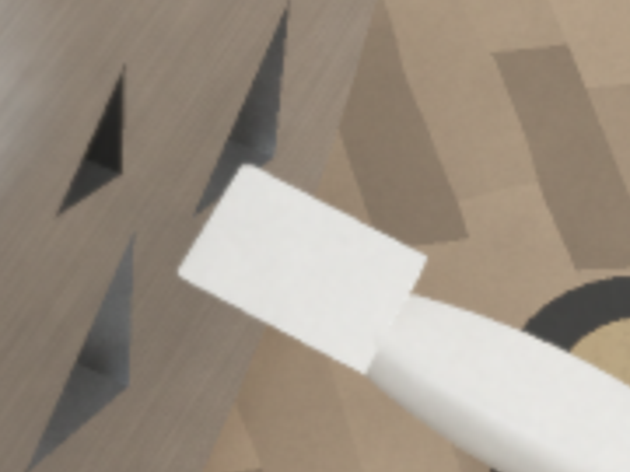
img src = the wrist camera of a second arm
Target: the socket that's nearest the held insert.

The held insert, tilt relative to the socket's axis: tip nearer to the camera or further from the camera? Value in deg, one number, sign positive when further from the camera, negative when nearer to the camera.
-8

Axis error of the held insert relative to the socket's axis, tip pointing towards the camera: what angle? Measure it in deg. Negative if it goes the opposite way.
+8

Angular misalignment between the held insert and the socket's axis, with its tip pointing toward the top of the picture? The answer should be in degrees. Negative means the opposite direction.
+6

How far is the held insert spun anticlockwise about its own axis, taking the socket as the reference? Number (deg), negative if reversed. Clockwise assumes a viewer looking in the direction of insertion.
-23

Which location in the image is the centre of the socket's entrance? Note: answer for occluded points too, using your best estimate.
x=101, y=151

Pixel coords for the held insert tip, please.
x=204, y=237

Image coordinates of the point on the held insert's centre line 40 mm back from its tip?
x=601, y=446

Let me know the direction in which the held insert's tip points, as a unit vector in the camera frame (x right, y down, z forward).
[-0.88, -0.45, 0.15]

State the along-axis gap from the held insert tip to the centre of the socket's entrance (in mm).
12 mm

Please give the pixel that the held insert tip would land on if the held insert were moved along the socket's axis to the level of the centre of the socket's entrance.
x=92, y=191
